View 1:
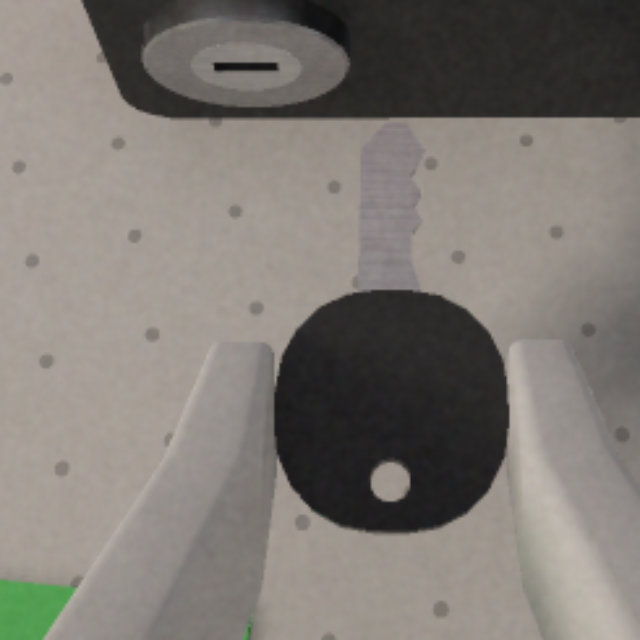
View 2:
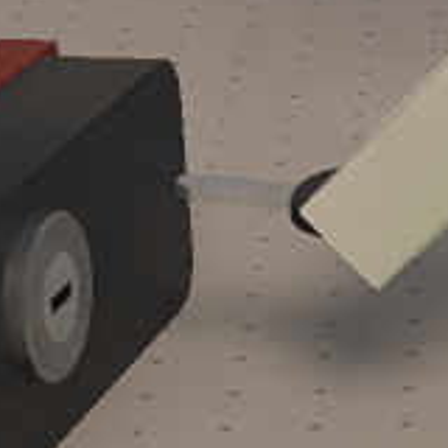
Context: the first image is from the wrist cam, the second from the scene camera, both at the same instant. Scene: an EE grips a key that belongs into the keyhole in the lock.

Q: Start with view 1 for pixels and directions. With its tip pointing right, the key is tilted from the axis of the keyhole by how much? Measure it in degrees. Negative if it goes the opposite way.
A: 1
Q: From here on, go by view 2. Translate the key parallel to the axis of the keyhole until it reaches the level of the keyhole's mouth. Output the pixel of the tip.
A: (99, 180)
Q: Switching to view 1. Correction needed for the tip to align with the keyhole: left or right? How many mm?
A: left, 17.3 mm
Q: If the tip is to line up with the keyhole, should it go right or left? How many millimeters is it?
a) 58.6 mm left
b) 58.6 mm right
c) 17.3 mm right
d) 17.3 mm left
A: d
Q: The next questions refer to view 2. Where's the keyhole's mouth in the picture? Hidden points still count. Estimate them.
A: (61, 297)
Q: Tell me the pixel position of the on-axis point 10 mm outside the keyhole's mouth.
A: (124, 301)
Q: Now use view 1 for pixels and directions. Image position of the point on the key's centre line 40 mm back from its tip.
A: (390, 512)
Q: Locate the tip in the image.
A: (395, 126)
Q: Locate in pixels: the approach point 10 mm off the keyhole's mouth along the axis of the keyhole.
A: (242, 143)
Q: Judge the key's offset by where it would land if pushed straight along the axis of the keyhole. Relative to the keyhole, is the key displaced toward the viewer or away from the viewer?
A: Toward the viewer
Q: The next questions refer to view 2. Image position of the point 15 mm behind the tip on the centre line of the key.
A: (275, 193)
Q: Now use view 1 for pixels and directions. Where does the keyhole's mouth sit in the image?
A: (246, 66)
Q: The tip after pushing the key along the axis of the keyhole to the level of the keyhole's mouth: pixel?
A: (395, 23)
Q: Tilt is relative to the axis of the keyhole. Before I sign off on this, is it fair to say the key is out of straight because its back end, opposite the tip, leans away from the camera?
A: Yes
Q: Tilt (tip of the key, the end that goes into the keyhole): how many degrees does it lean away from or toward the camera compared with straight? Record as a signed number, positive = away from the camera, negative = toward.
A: -3°
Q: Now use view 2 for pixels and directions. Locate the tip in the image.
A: (178, 184)
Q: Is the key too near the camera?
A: No
